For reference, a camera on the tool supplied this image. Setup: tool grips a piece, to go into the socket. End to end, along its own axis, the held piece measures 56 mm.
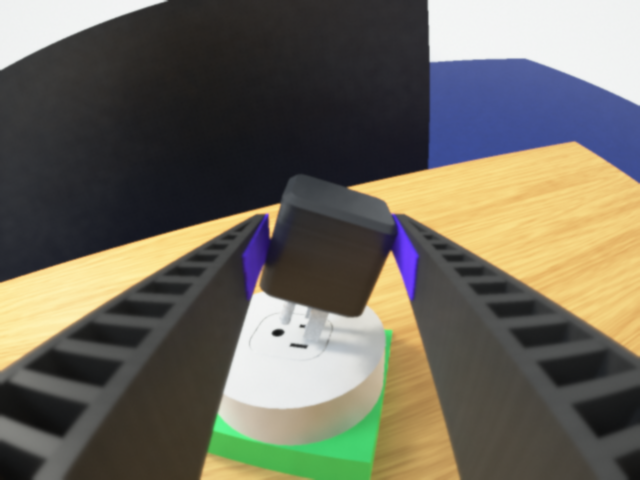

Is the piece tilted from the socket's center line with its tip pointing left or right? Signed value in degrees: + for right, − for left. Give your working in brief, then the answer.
Tip at [298, 325]
50 mm back along its center line: [337, 213]
If it were straight, that would be at [285, 206]
The difference has a component of 50.3 px right
At about 2.96 px/mm, that's 50.3 / 2.96 = 17.0 mm
Its rear end leans asin(17.0 / 50) = 20° that way, so its tip points left
So: -20
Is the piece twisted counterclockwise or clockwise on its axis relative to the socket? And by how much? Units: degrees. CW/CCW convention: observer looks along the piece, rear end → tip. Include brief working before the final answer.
Across its tip, its midline runs from [278, 320] to [318, 330]
Matched to the socket, that would run from [279, 317] to [317, 333]
So it's rolled about 13° counterclockwise
So: 13° counterclockwise
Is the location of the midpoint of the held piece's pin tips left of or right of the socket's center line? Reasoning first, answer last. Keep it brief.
Tip at [298, 325], socket at [291, 334]
Gap along the axis ≈ 5.2 mm
Pushed straight in, it lands at [299, 335]
Its miss has a component of 7.9 px right
Scale that way ≈ 2.45 px/mm
Offset = 7.9 / 2.45 = 3.2 mm
So: right
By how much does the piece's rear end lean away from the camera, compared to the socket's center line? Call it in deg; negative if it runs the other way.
-5
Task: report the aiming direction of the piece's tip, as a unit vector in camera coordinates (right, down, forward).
[-0.30, 0.86, 0.40]
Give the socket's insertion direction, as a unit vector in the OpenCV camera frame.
[0.05, 0.92, 0.40]
